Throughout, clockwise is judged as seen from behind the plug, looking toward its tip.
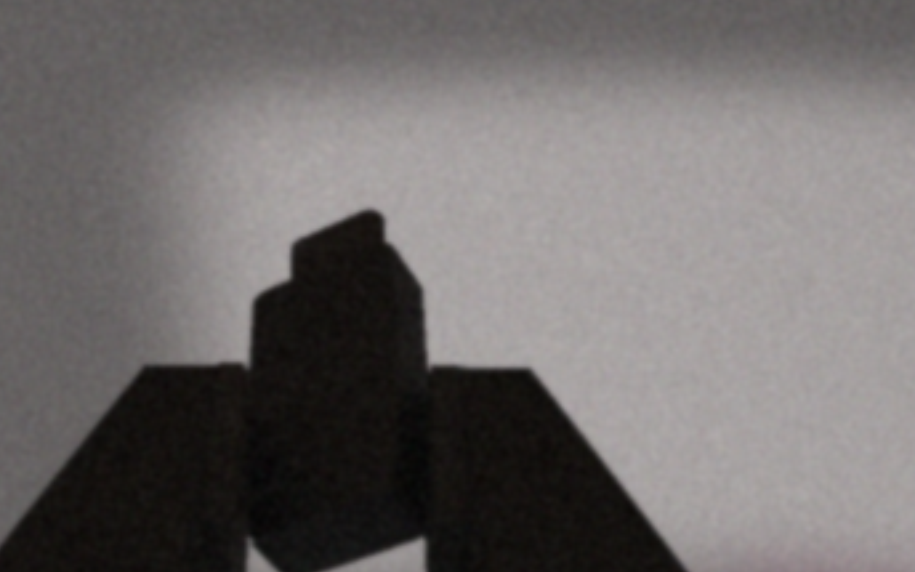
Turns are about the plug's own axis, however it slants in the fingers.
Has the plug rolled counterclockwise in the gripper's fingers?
yes

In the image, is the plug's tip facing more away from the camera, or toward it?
away

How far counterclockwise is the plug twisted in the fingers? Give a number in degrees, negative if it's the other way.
+30
